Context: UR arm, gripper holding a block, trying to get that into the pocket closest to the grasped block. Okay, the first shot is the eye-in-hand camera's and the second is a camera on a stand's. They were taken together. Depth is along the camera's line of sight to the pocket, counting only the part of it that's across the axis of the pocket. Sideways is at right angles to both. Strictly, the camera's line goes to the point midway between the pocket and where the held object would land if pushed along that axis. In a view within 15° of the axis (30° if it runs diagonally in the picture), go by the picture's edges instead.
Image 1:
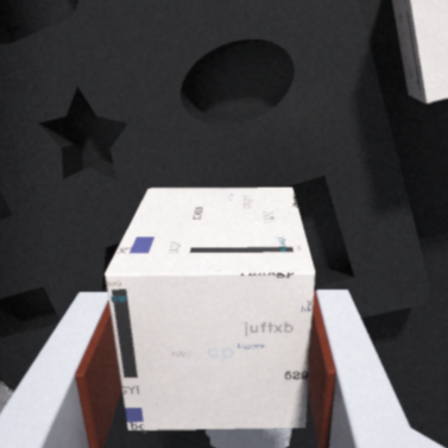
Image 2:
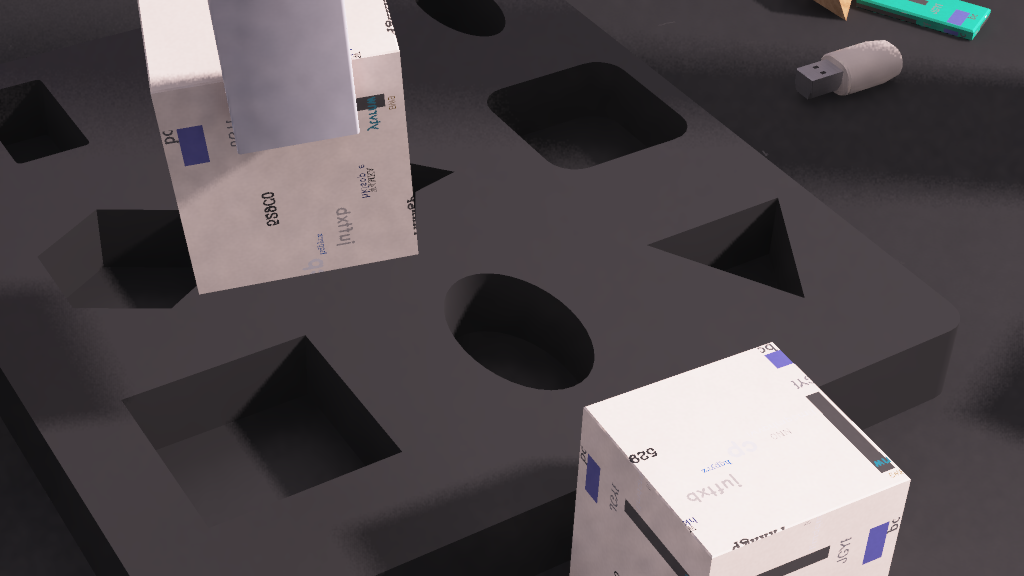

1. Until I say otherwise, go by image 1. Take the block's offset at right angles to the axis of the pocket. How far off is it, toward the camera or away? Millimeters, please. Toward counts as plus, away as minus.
+3.0 mm
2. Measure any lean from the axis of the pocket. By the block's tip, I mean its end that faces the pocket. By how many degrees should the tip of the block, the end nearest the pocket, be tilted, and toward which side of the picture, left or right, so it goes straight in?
13° to the right
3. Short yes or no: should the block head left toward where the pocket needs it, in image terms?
No
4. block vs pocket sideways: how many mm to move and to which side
19.6 mm, right
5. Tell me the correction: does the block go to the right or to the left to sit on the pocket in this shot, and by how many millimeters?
To the right, 19.6 millimeters
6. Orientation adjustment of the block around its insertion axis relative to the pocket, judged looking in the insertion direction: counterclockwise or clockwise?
counterclockwise
